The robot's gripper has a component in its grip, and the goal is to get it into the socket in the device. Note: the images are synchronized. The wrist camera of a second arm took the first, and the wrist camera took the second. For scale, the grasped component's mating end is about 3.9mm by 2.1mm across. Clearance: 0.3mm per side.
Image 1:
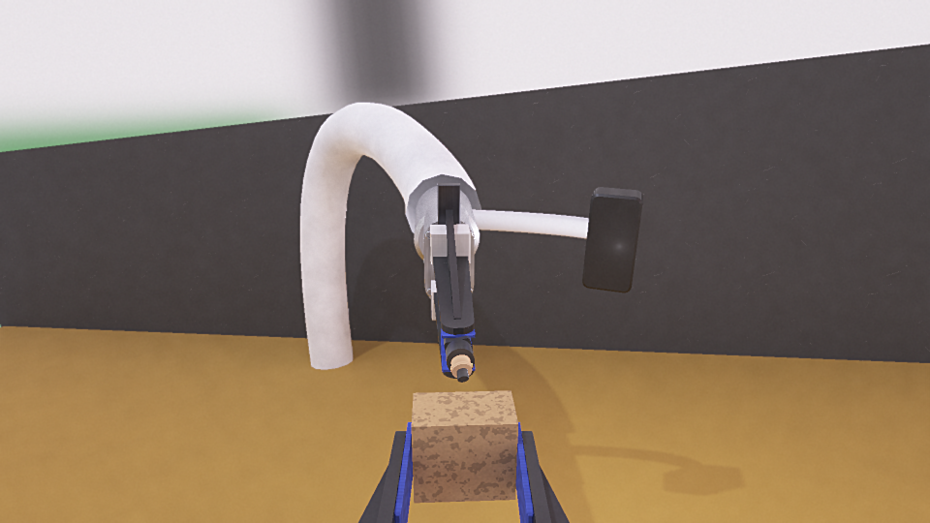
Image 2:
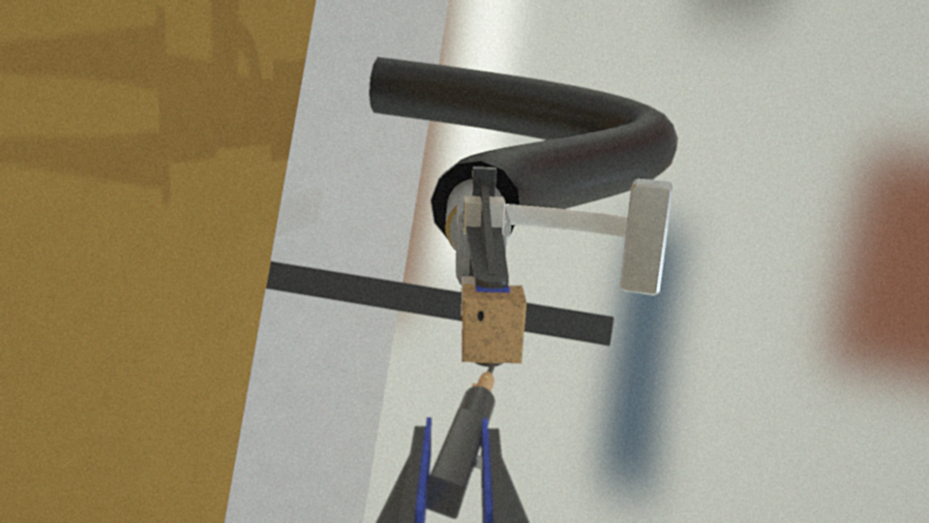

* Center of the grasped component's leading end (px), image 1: (463, 379)
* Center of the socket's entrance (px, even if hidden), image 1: (486, 440)
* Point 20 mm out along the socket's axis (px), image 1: (481, 400)
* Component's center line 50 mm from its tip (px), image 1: (457, 341)
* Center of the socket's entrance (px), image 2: (480, 316)
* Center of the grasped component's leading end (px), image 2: (491, 367)
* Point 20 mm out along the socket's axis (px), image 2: (482, 340)
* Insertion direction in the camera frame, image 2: [-0.01, -0.33, 0.94]
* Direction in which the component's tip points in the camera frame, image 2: [0.23, -0.32, 0.92]
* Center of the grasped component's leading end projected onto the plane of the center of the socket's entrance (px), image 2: (487, 329)
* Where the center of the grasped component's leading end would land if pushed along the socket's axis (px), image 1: (467, 432)
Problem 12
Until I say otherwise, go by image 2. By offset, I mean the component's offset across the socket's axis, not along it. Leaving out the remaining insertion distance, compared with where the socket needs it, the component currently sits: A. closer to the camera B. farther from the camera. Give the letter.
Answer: B
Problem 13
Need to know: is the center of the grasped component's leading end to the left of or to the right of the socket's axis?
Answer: Right
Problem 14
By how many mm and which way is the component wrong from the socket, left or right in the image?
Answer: 2 mm right
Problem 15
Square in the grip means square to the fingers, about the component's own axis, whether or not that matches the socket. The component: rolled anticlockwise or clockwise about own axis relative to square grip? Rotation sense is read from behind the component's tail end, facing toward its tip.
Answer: Clockwise
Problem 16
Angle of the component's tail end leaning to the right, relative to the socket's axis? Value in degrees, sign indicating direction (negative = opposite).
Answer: -13
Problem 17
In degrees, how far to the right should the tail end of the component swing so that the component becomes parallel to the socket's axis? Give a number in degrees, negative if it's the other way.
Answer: 13
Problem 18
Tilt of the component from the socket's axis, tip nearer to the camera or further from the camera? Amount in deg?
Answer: Further, 1°
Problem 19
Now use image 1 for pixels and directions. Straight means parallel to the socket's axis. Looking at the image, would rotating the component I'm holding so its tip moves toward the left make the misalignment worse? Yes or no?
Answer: No
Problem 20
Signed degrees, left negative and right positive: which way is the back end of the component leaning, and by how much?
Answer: -2°
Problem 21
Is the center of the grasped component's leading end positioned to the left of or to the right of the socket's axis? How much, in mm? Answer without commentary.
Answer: Left, 5 mm
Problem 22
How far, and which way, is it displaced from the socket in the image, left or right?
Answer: 5 mm left
